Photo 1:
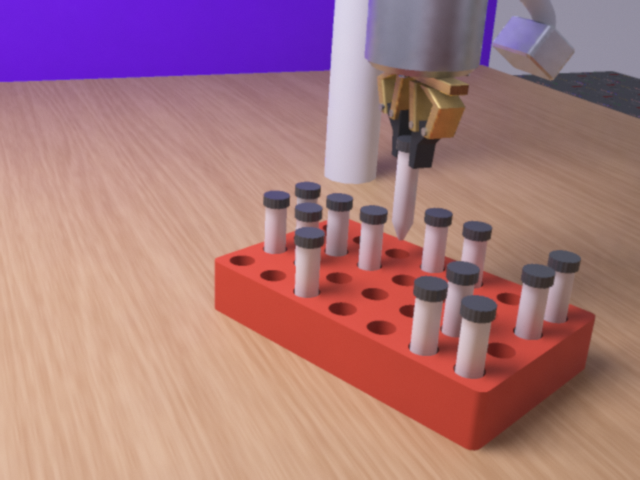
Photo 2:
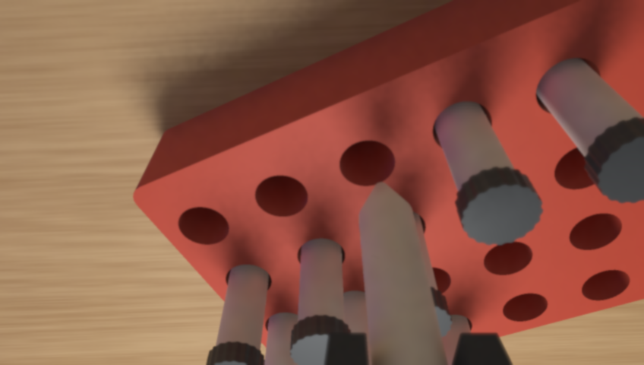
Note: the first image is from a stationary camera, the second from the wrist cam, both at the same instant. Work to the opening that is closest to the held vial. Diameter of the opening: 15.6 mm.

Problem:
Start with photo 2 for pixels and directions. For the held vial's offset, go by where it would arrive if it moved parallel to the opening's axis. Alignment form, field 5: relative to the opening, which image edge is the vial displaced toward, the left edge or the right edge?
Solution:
Right edge
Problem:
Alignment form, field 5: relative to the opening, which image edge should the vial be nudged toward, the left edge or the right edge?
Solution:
Left edge
